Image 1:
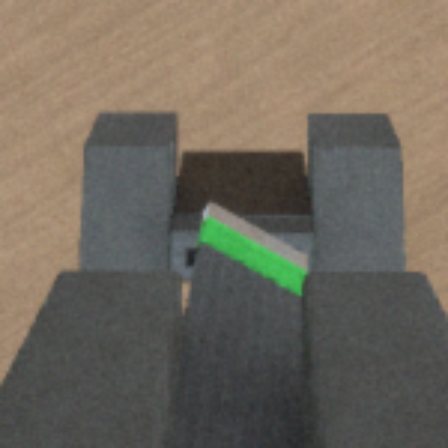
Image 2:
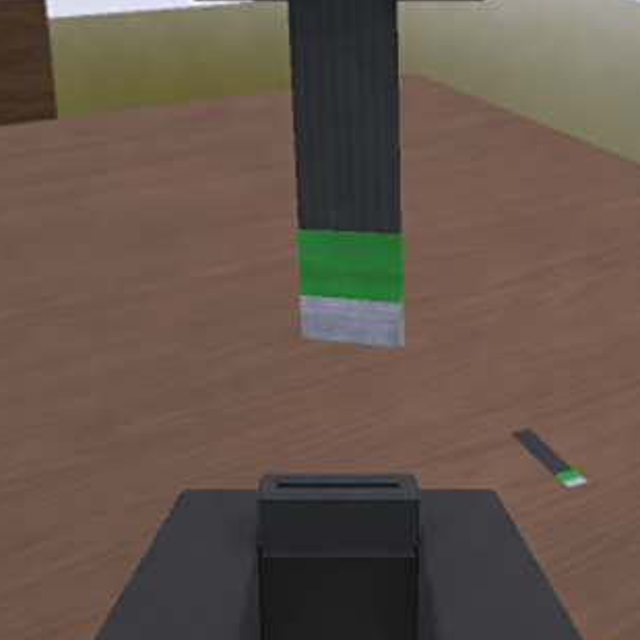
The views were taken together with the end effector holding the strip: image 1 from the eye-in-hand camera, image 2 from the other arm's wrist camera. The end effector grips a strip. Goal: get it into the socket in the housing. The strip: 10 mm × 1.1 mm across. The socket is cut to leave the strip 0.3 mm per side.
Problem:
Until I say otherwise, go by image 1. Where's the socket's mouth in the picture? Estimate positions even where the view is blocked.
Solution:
(242, 259)
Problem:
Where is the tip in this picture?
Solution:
(256, 233)
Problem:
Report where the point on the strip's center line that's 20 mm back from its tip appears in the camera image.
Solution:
(248, 320)
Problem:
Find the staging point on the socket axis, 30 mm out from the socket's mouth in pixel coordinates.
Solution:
(241, 392)
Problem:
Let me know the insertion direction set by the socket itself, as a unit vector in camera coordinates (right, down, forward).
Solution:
[0.02, -0.27, 0.96]
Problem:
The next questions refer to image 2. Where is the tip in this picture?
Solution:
(352, 340)
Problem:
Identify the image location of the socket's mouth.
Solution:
(338, 483)
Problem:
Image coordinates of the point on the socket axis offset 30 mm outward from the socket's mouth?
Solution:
(338, 132)
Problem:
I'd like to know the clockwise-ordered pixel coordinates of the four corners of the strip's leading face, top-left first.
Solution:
(302, 337), (308, 334), (404, 344), (399, 347)
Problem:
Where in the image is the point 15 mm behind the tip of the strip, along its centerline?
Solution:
(346, 173)
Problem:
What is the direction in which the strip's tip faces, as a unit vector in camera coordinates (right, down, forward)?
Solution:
[0.04, 0.95, 0.30]
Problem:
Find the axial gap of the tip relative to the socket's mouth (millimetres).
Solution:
11.2
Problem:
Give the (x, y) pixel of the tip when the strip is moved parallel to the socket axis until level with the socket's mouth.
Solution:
(351, 456)
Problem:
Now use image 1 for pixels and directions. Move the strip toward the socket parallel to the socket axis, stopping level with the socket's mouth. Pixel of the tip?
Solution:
(255, 195)
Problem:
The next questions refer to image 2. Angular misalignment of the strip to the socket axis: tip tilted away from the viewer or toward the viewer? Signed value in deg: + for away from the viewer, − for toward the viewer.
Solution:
0
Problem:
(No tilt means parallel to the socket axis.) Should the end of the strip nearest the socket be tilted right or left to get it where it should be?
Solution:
left
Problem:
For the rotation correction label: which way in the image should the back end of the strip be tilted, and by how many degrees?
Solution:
Right, 2°
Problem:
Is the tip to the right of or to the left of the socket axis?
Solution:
right
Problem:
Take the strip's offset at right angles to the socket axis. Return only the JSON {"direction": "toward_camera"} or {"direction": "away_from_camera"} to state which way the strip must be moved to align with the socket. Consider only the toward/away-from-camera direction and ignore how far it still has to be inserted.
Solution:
{"direction": "toward_camera"}
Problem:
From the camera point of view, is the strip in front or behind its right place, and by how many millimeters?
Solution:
Behind, 6.5 mm
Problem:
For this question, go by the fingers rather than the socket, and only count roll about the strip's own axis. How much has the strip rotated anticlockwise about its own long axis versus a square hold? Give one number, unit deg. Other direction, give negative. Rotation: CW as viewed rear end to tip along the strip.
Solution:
-30
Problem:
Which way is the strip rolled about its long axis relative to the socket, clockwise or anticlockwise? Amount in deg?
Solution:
30° clockwise
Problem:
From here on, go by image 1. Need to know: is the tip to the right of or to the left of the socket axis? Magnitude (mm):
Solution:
1.3 mm right
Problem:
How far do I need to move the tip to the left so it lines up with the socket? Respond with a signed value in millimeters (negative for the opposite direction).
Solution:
1.3
